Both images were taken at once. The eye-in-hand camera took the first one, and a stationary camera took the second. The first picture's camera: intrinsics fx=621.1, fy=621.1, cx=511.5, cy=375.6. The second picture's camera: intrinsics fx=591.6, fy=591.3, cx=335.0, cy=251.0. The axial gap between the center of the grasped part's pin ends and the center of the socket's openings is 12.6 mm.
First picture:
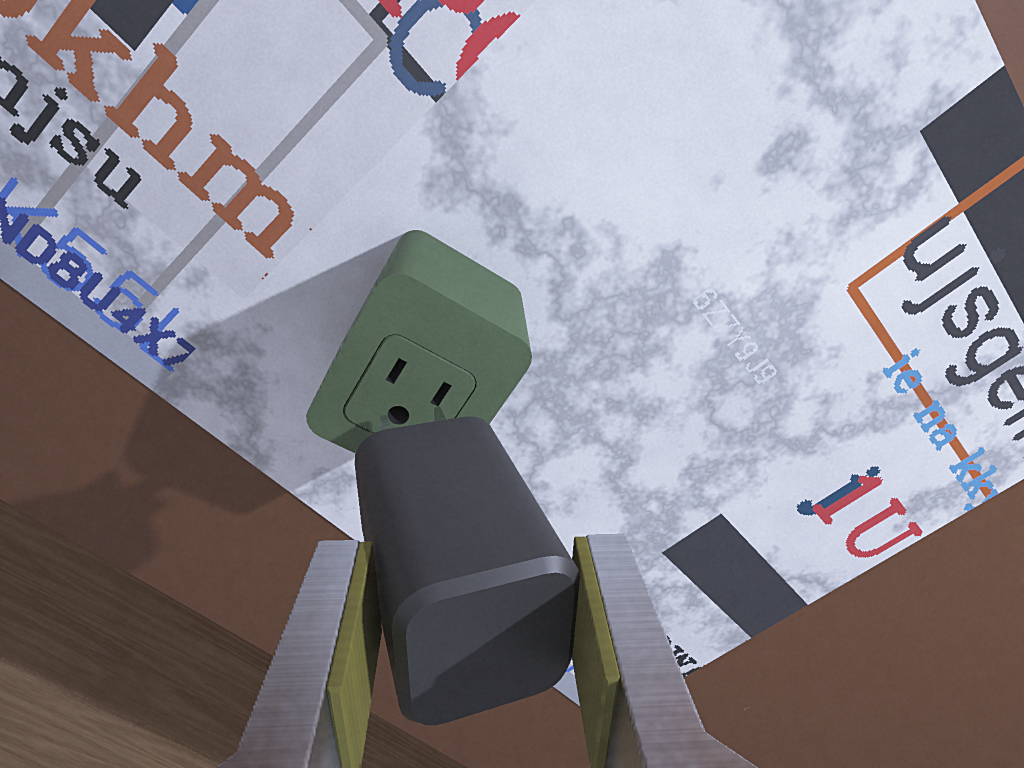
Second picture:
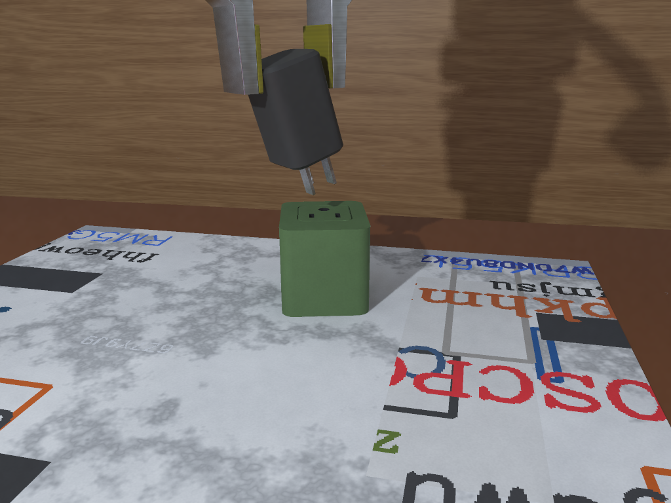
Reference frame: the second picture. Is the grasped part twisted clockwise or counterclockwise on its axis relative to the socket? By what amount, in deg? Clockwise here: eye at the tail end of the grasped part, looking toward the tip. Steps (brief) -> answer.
Across its tip, its midline runs from (304, 192) to (327, 180)
Matched to the socket, that would run from (302, 190) to (330, 182)
So it's rolled about 31° counterclockwise
Answer: counterclockwise, 31 degrees

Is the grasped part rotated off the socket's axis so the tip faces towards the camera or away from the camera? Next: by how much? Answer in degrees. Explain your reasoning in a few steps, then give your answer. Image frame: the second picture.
If it were straight, the grasped part would be seen about 77° from end-on
It's seen about 68° from end-on
Its tail end leans 77 - 68 = 9° towards the camera, so its tip points away from the camera
Answer: away, 9 degrees

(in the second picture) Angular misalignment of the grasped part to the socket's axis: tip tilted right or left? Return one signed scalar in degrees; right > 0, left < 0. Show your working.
Tip at (316, 186)
50 mm back along its center line: (286, 87)
If it were straight, that would be at (314, 81)
The difference has a component of 27.7 px left
At about 2.18 px/mm, that's 27.7 / 2.18 = 12.7 mm
Its tail end leans asin(12.7 / 50) = 15° that way, so its tip points right
Answer: 15

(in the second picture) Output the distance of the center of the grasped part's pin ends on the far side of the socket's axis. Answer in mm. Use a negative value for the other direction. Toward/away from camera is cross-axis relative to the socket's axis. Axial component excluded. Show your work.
The second picture: tip at (316, 186), socket at (324, 212)
The first picture: tip at (411, 440), socket at (409, 398)
Let g be the gap along the axis, d the offset away from the second picture's camera, and s the offset to the right in the second picture
s ≈ -3.9 mm
In the second picture it looks 12.9 mm out along the axis: 0.96 g + 0.27 d = 12.9
In the first picture it looks 9.7 mm out along the axis: 0.49 g + 0.82 d - 0.28 s = 9.7
Solving: g = 12.6 mm, d = 3.0 mm
Answer: 3.0
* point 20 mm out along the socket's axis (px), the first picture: (399, 440)
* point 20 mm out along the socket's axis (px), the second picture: (324, 172)
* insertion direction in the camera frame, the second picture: [0.00, 0.94, 0.34]
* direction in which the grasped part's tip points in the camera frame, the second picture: [0.25, 0.85, 0.47]
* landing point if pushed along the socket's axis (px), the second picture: (316, 211)
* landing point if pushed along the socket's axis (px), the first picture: (416, 413)
